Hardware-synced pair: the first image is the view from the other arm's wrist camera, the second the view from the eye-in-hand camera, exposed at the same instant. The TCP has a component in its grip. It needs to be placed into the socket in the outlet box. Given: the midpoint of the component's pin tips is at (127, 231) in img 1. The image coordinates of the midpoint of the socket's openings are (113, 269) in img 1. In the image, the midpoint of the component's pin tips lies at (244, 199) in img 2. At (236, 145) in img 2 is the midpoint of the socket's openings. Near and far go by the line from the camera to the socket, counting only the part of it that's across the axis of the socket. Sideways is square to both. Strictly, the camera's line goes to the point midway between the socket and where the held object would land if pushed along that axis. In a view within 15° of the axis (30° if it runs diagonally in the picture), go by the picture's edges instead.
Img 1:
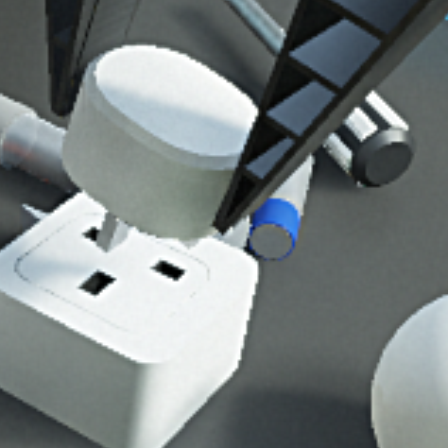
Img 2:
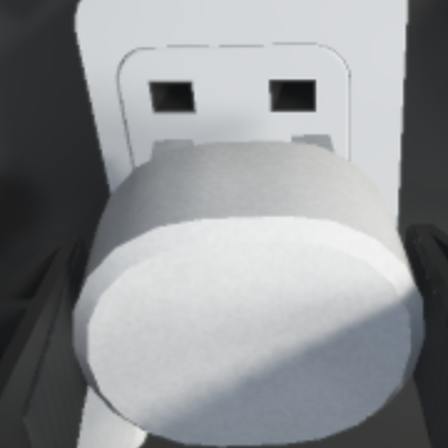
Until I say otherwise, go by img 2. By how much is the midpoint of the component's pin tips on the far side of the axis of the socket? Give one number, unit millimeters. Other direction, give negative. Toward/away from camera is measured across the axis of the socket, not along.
+1

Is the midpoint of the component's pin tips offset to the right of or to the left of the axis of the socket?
Right

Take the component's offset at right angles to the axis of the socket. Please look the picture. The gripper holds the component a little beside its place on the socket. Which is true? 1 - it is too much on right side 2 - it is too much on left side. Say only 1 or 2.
1

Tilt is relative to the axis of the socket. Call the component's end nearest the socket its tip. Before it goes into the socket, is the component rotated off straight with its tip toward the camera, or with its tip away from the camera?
It's rotated with its tip away from the camera.

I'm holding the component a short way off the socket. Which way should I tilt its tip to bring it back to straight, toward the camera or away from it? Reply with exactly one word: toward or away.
toward

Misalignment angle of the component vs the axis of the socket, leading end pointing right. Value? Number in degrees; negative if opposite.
-10

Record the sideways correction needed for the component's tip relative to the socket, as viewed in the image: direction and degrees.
Right, 10°

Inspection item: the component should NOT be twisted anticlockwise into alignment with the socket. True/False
False

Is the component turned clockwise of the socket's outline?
Yes.
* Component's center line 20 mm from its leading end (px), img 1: (151, 170)
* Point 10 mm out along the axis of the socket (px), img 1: (117, 238)
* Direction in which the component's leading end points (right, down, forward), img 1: [-0.25, 0.70, 0.67]
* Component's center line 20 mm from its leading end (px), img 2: (246, 262)
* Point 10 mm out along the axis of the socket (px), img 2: (225, 170)
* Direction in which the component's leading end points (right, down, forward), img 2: [-0.02, -0.58, 0.81]
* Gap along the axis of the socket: 16 mm
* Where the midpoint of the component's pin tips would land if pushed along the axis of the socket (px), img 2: (259, 158)
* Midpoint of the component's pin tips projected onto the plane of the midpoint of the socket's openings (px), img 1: (121, 281)

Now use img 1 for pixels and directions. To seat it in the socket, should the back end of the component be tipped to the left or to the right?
left

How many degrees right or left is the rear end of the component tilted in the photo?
10° right.

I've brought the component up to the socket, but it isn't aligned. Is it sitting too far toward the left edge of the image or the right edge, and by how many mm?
The right edge, 2 mm

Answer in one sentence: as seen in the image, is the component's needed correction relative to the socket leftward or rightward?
Its needed correction is leftward.
